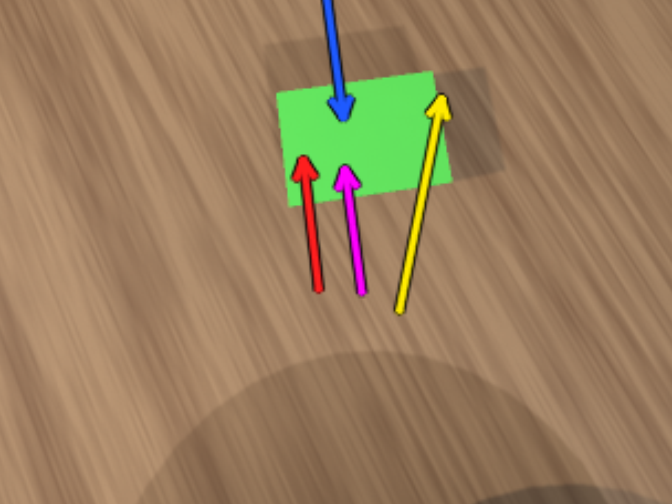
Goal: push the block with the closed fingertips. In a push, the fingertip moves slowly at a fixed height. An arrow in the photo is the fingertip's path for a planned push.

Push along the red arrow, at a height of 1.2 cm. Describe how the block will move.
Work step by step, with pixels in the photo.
The push goes from [318, 289] to [303, 159].
In the photo, it goes mostly up.
The center of mass is at [362, 139].
The push's line passes left of the center of mass.
Pushing up, left of the center of mass, turns it clockwise.
Answer: It slides, and turns clockwise by about 30° (seen from above).
